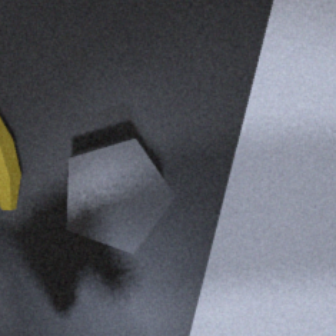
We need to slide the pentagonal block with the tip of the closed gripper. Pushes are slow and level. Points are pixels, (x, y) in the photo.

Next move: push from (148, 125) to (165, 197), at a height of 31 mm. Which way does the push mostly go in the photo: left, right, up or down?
down

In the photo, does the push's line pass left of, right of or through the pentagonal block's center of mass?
Right of it

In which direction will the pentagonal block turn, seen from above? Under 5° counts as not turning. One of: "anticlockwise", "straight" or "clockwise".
clockwise
